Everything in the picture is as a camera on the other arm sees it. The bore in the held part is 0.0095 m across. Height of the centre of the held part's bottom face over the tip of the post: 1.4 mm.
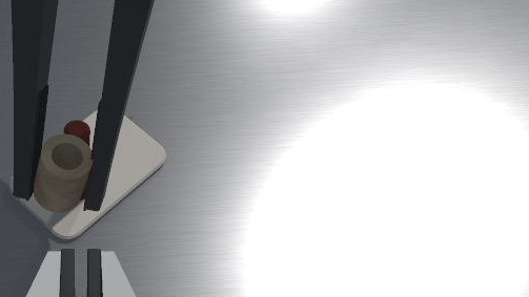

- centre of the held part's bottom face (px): [57, 191]
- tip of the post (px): [77, 128]
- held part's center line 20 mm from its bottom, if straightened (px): [55, 156]
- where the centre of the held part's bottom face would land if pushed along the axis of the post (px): [57, 193]

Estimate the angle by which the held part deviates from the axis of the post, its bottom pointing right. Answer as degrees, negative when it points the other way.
-9

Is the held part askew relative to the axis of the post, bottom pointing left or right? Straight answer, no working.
left

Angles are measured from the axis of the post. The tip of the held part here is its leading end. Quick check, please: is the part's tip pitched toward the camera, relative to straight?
No

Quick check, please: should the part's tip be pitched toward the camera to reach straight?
Yes

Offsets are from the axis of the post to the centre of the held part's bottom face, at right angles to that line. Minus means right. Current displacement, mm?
7 mm

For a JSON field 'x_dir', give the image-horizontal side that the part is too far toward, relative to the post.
left

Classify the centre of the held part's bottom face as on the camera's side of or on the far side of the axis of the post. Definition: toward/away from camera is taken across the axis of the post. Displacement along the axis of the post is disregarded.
camera's side

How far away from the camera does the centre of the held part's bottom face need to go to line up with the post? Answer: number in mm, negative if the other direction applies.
26

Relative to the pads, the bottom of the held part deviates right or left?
left
